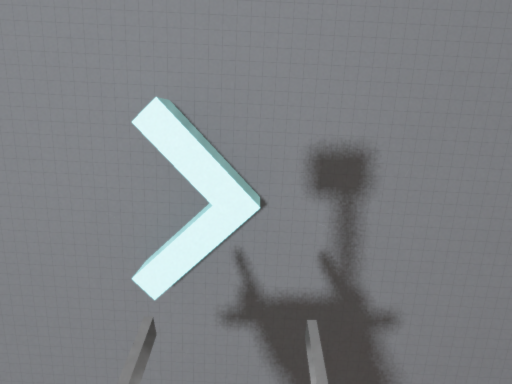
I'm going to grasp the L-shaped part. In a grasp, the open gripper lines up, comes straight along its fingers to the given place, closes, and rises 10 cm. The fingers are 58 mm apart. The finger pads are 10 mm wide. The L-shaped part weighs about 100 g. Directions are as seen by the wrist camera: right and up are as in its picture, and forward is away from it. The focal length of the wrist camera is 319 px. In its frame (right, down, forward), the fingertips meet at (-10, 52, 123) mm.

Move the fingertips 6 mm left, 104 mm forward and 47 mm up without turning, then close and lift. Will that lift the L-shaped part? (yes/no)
yes

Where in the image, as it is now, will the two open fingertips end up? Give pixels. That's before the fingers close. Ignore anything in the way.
(192, 197) and (274, 198)

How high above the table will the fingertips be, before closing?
12 mm

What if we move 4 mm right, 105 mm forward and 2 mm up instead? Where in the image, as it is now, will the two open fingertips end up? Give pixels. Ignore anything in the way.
(207, 260) and (288, 261)

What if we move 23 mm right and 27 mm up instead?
(215, 253) and (366, 256)

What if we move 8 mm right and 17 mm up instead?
(175, 281) and (325, 284)

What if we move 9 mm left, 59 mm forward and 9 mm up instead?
(172, 264) and (274, 266)

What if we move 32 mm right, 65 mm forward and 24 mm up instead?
(244, 237) and (342, 238)

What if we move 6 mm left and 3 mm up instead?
(139, 315) and (289, 318)

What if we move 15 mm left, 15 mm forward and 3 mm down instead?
(130, 316) and (264, 319)
